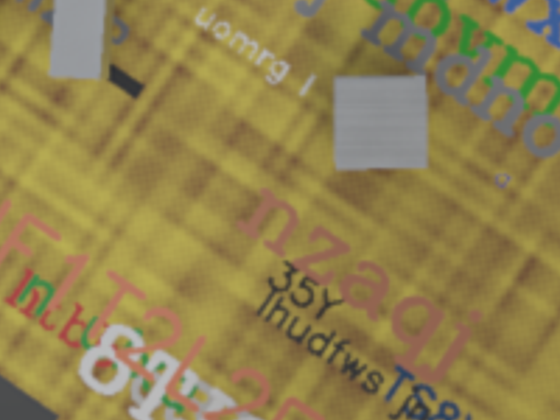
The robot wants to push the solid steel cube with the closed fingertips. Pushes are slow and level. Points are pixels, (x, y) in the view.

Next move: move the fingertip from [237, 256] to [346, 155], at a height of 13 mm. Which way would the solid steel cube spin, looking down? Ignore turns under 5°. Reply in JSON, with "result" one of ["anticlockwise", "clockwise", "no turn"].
{"result": "no turn"}
